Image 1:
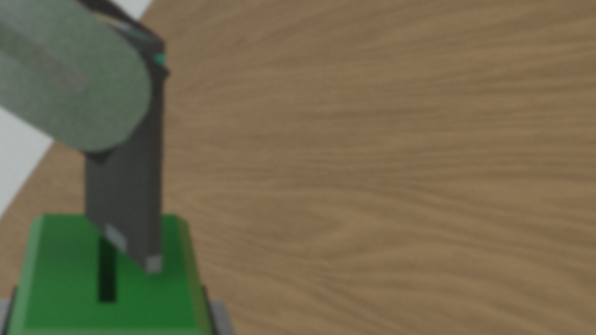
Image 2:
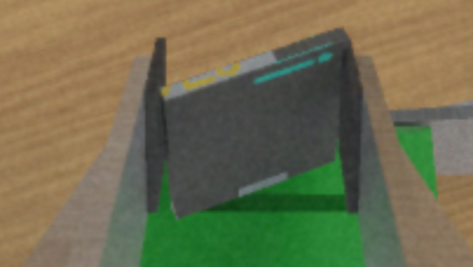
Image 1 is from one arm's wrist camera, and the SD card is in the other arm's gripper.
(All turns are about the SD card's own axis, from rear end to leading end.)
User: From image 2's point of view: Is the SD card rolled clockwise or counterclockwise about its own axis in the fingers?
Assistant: counterclockwise
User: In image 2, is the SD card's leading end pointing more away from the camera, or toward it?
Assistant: away
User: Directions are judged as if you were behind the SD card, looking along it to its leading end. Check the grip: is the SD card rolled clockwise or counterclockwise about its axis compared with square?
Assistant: counterclockwise
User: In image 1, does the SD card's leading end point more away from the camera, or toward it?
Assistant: away
